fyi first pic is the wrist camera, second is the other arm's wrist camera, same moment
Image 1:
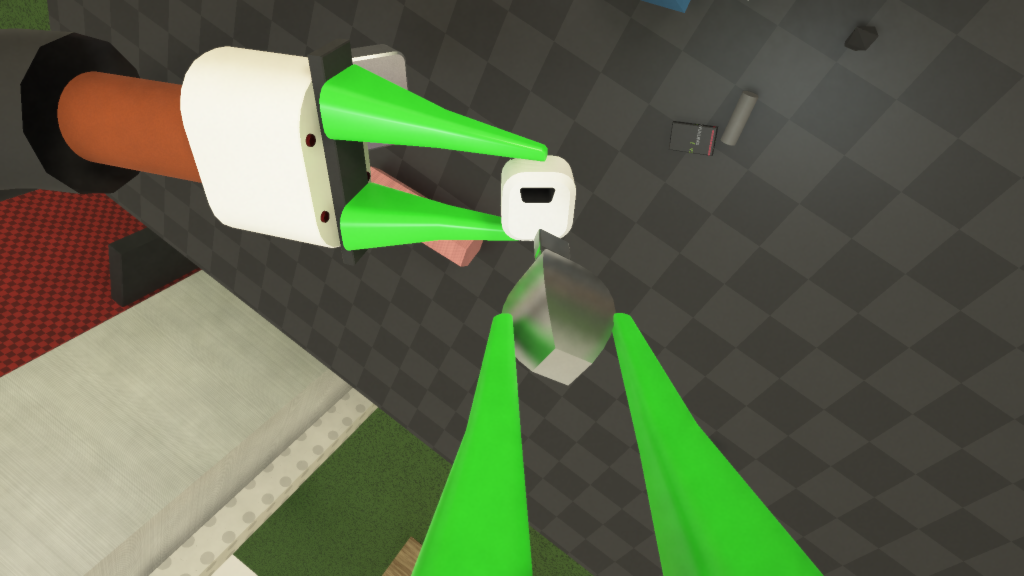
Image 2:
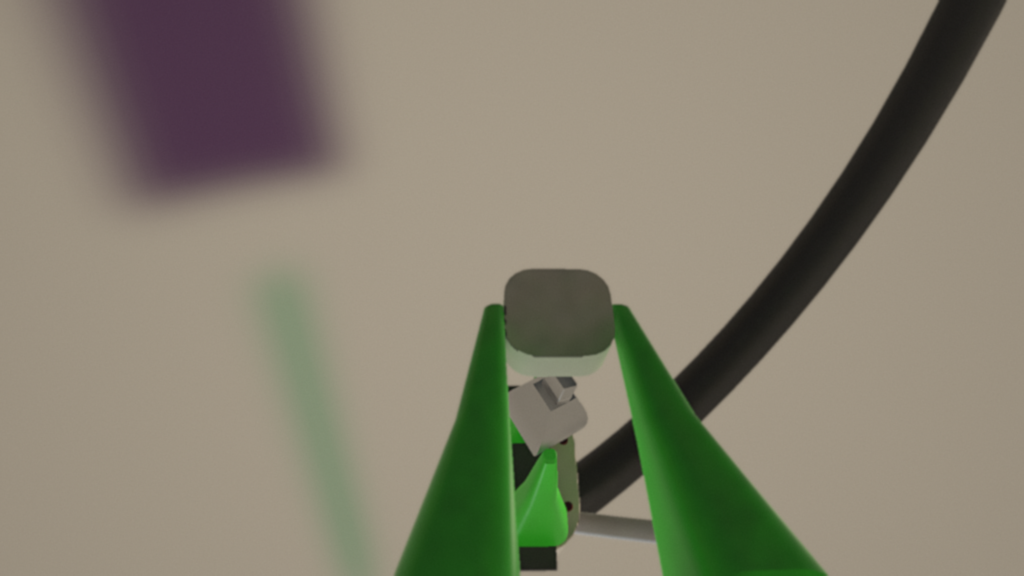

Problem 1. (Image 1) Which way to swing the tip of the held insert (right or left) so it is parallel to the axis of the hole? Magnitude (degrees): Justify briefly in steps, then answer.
Tip at (549, 240)
50 mm back along its center line: (560, 356)
If it were straight, that would be at (567, 346)
The difference has a component of 7.7 px left
At about 3.74 px/mm, that's 7.7 / 3.74 = 2.1 mm
Its rear end leans asin(2.1 / 50) = 2° that way, so its tip points right
So: left, 2 degrees
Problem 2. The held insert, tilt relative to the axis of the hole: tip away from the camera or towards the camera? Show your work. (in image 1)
Tip at (549, 240)
50 mm back along its center line: (560, 356)
If it were straight, that would be at (567, 346)
The difference has a component of 9.5 px away from the camera
At about 2.65 px/mm, that's 9.5 / 2.65 = 3.6 mm
Its rear end leans asin(3.6 / 50) = 4° that way, so its tip points towards the camera
So: towards
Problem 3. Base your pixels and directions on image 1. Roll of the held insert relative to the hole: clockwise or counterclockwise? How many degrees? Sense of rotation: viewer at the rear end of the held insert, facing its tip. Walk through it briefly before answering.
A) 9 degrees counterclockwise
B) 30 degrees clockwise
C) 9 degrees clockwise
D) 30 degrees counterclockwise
Across its tip, its midline runs from (535, 233) to (563, 247)
Matched to the hole, that would run from (533, 240) to (566, 240)
So it's rolled about 30° clockwise
So: B
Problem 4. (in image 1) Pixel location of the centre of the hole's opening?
(537, 195)
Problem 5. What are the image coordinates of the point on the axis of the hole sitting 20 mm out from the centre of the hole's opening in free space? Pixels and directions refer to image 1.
(541, 224)
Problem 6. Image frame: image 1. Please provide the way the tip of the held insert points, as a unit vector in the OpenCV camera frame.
[-0.01, -0.68, 0.73]
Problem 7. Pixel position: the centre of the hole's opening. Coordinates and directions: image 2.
(575, 340)
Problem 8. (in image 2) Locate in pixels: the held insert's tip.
(562, 374)
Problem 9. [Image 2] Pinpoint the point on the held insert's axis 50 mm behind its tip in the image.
(538, 426)
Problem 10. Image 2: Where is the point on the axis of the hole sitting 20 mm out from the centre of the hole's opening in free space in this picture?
(566, 367)
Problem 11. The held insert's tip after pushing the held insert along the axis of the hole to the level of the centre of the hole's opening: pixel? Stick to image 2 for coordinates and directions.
(574, 334)
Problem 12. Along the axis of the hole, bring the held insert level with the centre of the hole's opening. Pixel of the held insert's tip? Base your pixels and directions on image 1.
(542, 195)
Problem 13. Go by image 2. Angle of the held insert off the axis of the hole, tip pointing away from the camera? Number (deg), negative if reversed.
3
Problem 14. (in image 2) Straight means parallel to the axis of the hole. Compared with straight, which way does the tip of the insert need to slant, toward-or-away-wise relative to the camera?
Toward the camera
